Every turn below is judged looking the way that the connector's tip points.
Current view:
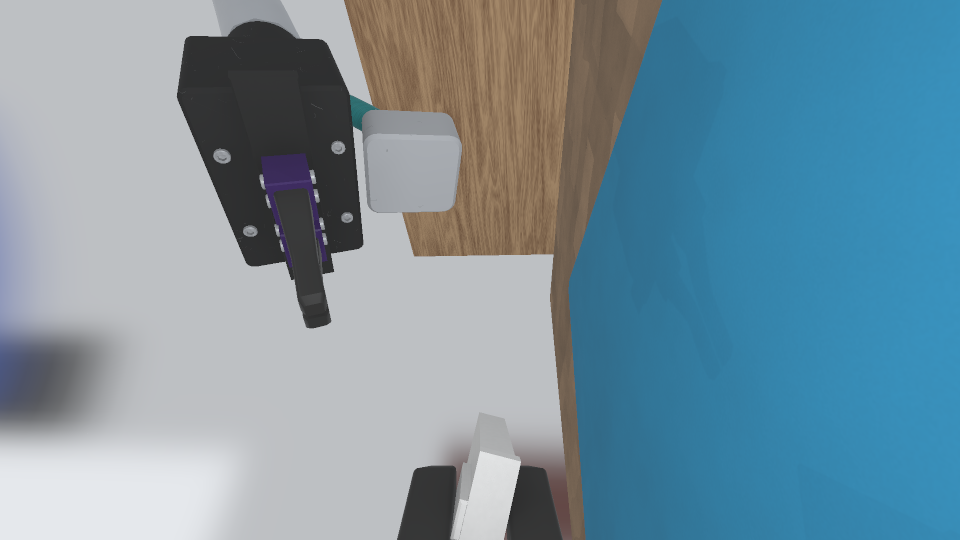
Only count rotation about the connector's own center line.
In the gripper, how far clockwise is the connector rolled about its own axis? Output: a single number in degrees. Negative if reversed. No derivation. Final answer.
14
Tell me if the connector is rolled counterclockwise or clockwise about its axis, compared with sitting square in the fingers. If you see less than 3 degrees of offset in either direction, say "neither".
Clockwise
